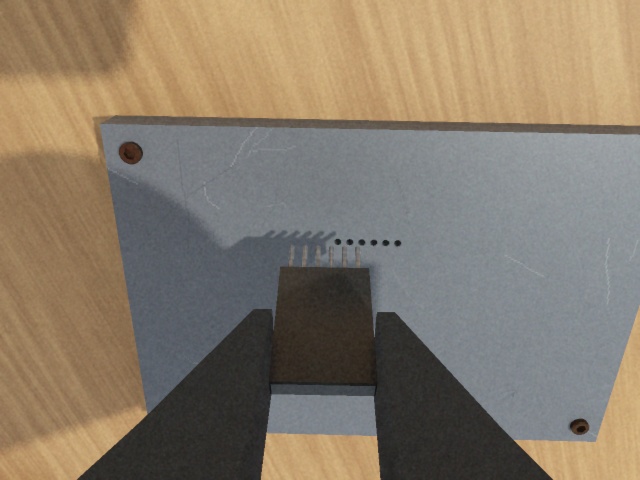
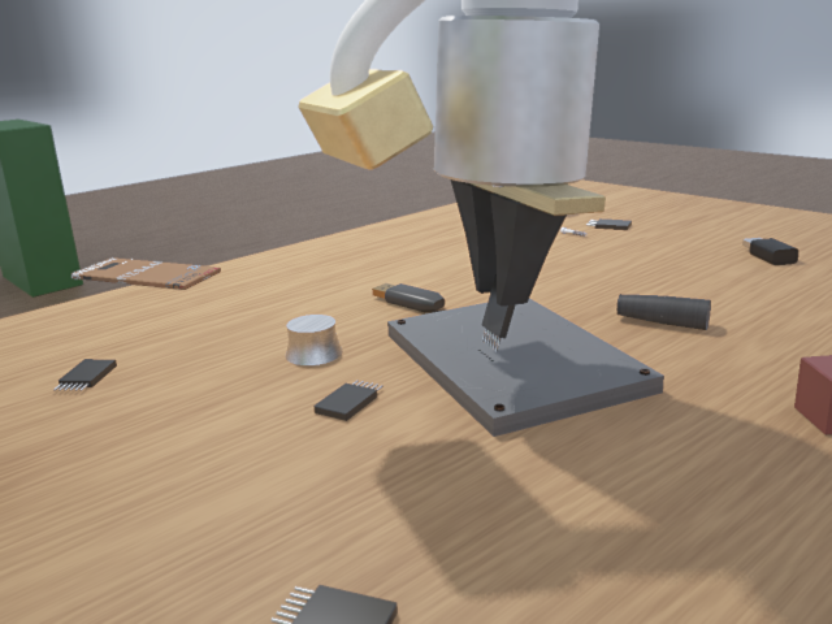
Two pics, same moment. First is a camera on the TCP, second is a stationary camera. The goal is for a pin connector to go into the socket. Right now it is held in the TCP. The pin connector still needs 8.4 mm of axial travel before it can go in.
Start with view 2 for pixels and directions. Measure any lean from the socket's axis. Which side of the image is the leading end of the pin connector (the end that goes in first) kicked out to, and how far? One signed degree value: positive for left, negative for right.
16°
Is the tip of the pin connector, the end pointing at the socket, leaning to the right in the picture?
No
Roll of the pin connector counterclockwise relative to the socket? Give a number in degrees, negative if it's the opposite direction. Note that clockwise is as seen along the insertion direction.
0
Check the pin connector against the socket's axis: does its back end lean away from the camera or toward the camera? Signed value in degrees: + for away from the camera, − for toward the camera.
9
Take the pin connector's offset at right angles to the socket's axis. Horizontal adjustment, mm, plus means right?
-1.6 mm
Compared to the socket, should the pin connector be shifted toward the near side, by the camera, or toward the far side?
Toward the far side, 9.4 mm.
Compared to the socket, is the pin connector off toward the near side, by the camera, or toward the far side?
Toward the near side, 9.4 mm.
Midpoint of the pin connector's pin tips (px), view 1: [324, 247]
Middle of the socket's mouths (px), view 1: [367, 242]
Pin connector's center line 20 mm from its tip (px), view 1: [323, 332]
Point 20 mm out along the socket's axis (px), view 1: [375, 292]
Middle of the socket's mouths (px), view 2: [485, 355]
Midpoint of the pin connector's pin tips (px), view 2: [489, 346]
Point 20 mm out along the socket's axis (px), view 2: [485, 313]
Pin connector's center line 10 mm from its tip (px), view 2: [495, 324]
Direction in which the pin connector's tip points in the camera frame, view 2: [-0.25, 0.95, 0.21]
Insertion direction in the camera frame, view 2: [0.05, 0.94, 0.34]
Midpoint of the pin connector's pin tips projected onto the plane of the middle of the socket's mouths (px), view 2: [489, 364]
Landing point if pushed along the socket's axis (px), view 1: [325, 229]
